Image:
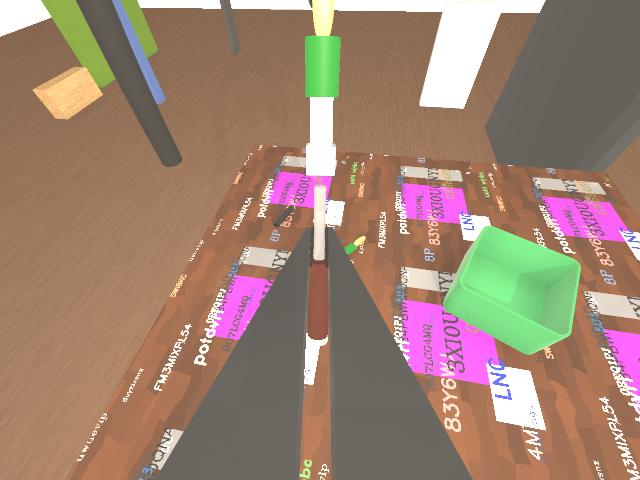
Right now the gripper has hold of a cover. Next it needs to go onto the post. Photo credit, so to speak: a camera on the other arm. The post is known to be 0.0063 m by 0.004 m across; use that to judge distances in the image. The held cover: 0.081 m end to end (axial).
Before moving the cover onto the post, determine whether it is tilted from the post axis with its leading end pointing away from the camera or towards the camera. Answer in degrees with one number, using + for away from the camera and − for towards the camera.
0
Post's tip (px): (320,185)
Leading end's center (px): (320,172)
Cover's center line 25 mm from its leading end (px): (321,118)
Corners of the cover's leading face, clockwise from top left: (307,170), (333,170), (334,176), (305,175)
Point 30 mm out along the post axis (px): (321,121)
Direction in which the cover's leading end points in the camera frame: [-0.02, 0.89, 0.46]
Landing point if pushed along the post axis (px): (320,185)
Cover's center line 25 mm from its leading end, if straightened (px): (321,118)
